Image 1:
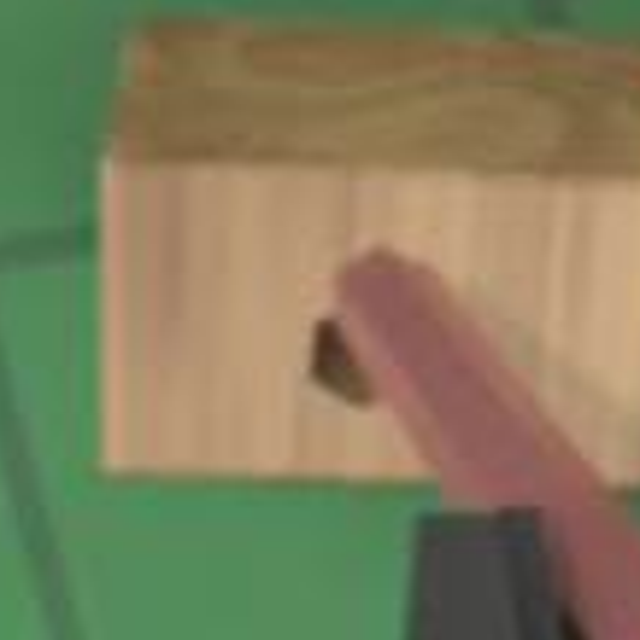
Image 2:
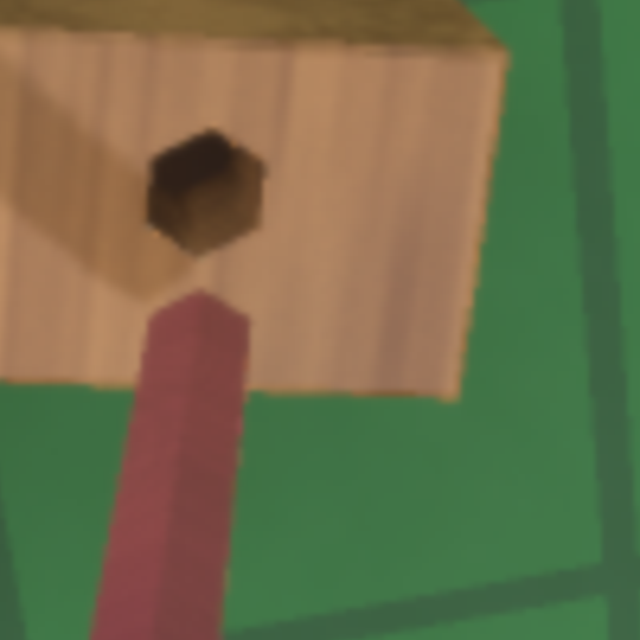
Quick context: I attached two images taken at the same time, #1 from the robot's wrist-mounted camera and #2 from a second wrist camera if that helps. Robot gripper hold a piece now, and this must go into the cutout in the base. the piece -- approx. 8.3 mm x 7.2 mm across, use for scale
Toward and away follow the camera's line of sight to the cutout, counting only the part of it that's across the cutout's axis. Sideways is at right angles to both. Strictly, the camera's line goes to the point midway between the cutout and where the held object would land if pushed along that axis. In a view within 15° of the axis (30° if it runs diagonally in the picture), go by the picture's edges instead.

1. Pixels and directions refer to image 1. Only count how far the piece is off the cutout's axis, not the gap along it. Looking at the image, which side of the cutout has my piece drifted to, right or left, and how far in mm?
Right, 1.5 mm
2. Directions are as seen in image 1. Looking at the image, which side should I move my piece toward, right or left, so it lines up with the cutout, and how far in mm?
Left, 1.5 mm
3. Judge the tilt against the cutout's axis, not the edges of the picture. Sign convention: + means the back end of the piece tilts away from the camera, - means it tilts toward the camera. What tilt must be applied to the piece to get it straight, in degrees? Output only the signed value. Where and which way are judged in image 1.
+4
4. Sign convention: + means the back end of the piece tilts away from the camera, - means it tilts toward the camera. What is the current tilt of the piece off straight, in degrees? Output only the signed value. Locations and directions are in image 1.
-4
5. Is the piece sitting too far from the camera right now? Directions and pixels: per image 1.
No
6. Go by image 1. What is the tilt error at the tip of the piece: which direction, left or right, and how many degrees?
Left, 11°
